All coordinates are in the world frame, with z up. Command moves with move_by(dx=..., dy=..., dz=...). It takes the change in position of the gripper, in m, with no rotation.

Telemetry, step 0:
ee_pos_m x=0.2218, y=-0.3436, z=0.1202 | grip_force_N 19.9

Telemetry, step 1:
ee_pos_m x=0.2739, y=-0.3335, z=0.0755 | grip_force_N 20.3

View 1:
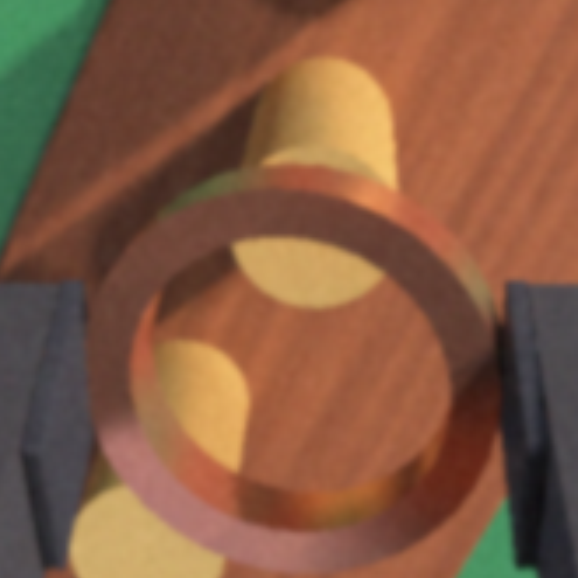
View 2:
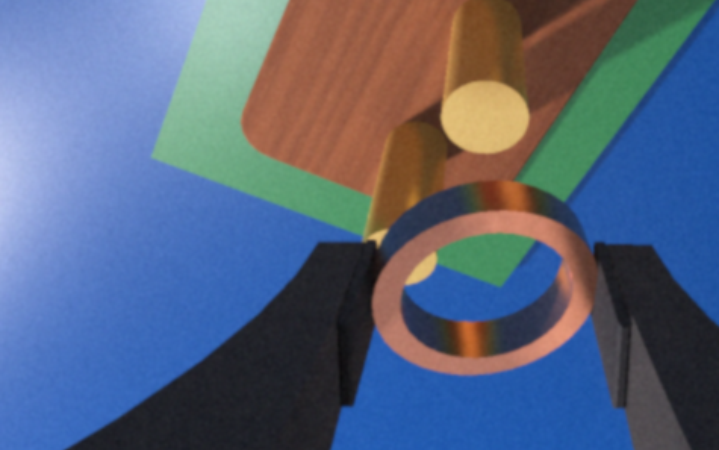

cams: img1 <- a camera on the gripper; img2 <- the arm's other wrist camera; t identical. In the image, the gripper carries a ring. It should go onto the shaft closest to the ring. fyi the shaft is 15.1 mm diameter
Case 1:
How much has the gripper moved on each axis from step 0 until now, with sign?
x=0.0521, y=0.0101, z=-0.0447
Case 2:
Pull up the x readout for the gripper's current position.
0.2739
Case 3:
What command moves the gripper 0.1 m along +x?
move_by(dx=0.1000, dy=0.0000, dz=0.0000)
